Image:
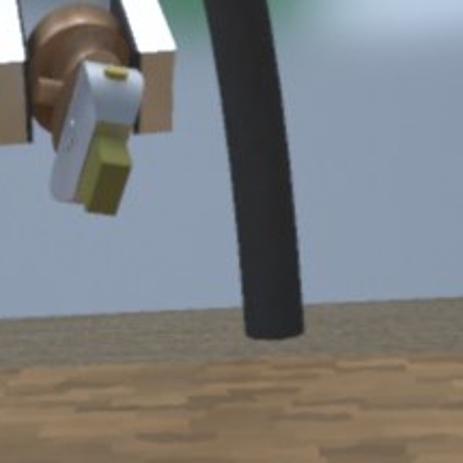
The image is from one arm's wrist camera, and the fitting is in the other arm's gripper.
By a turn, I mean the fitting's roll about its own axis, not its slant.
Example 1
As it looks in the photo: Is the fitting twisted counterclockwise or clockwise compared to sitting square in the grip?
clockwise
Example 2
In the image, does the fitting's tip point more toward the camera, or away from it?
toward
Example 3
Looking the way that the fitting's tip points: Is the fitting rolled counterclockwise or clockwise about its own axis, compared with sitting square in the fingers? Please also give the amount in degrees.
counterclockwise, 16°
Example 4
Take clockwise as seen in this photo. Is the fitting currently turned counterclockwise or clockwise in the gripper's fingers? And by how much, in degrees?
clockwise, 16°
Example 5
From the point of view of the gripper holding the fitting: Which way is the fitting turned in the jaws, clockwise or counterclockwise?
counterclockwise
